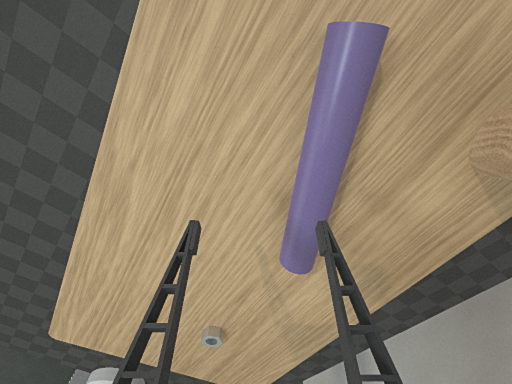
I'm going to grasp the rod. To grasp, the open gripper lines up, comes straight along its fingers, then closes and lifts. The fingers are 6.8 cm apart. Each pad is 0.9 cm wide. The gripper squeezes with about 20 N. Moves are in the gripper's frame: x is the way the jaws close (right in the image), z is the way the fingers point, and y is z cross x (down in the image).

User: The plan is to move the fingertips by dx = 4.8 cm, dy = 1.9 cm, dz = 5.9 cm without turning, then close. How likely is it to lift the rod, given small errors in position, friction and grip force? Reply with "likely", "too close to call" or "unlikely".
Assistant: likely

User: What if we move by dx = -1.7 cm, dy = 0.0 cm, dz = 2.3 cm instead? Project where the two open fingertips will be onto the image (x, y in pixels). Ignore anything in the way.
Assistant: [180, 194] and [284, 194]

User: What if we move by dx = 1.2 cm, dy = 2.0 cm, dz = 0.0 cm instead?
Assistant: [225, 240] and [329, 241]

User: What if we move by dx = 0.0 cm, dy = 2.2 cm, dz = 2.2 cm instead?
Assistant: [211, 214] and [305, 215]

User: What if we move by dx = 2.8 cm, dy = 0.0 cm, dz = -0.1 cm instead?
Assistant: [247, 225] and [363, 226]

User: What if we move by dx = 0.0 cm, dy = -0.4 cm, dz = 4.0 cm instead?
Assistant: [209, 171] and [308, 171]

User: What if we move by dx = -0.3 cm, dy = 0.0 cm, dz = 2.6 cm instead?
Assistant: [202, 190] and [305, 190]
